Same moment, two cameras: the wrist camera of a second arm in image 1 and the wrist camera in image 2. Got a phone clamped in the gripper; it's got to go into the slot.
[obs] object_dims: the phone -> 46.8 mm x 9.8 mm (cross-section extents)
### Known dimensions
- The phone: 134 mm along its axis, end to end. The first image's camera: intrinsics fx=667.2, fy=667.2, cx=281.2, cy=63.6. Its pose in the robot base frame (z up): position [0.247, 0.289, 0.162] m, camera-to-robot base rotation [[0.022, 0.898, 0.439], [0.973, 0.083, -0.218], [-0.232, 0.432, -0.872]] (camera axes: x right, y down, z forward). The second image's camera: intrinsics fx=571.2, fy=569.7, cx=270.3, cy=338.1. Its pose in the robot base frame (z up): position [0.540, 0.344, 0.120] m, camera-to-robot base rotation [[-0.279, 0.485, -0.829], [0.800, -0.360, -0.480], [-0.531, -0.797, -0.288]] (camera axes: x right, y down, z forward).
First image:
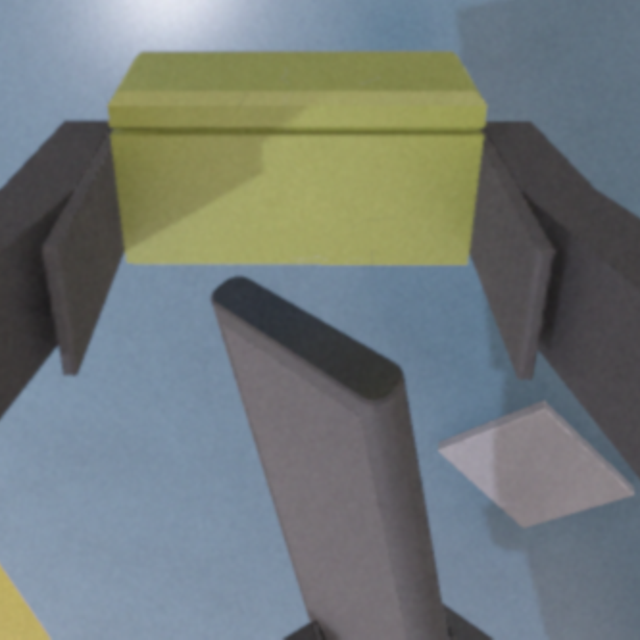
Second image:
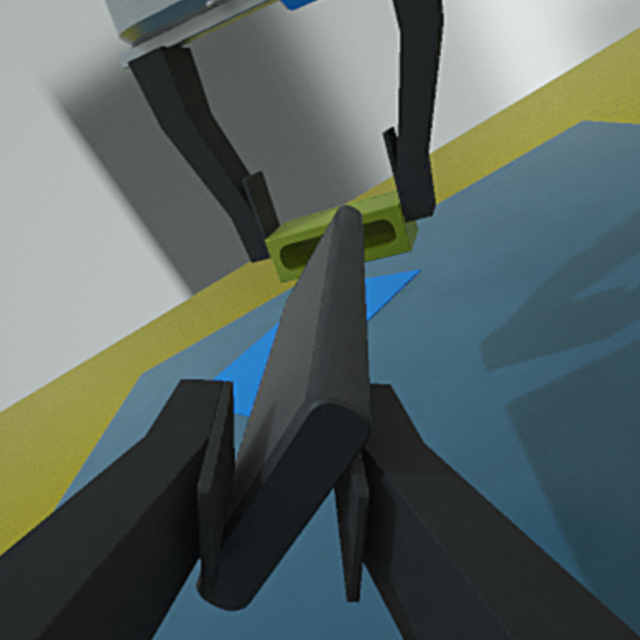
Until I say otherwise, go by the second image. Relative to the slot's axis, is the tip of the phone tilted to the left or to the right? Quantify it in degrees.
left, 10 deg
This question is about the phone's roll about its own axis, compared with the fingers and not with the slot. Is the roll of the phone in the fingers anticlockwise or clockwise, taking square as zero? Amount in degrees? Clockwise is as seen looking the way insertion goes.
clockwise, 26 deg
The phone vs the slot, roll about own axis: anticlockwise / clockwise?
anticlockwise
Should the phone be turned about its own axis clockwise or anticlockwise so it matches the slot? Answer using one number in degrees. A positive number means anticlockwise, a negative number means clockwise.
-44
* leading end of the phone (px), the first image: (296, 329)
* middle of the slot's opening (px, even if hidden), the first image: (296, 230)
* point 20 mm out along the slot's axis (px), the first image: (296, 316)
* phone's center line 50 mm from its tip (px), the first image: (338, 498)
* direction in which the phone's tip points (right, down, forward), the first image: [-0.19, -0.90, -0.39]
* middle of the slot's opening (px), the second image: (335, 246)
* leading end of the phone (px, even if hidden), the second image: (322, 264)
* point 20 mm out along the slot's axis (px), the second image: (323, 262)
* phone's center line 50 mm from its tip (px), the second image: (312, 315)
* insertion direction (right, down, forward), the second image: [0.31, -0.44, 0.84]
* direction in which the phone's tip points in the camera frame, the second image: [0.14, -0.41, 0.90]
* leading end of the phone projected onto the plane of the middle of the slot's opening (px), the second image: (335, 245)
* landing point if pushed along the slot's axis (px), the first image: (296, 231)
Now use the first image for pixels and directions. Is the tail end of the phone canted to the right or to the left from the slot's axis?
right
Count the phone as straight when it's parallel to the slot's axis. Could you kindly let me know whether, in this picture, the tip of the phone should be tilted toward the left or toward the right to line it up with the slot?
The tip should be tilted toward the right.
